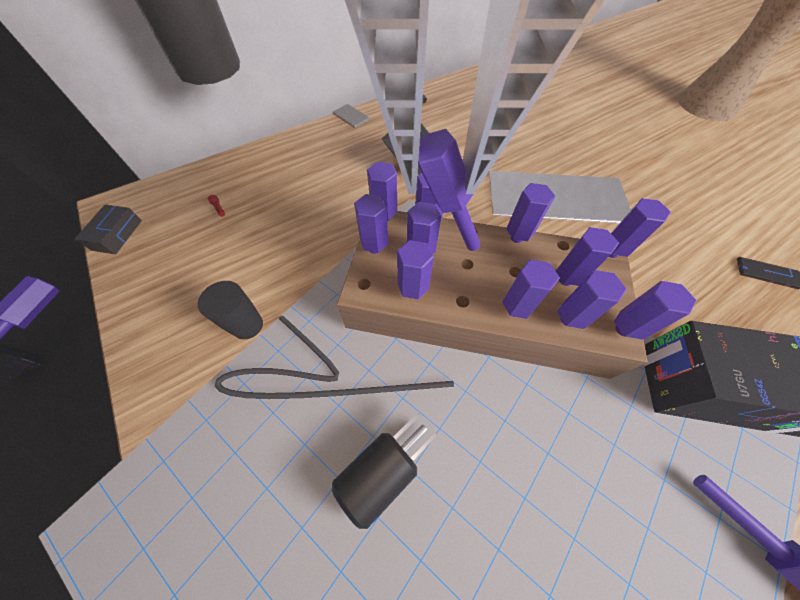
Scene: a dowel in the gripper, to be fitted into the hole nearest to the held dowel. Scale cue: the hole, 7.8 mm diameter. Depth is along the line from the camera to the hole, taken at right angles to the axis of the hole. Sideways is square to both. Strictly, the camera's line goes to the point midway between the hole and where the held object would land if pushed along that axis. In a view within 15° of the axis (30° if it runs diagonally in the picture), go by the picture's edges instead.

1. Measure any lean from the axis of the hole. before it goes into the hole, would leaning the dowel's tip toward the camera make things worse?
no

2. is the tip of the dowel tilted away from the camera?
yes

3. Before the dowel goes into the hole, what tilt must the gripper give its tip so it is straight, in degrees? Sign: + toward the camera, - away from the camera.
+11°

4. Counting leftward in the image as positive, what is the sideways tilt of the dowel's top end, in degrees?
22°

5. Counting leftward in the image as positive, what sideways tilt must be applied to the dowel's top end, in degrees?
-22°

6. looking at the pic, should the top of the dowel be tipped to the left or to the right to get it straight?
right
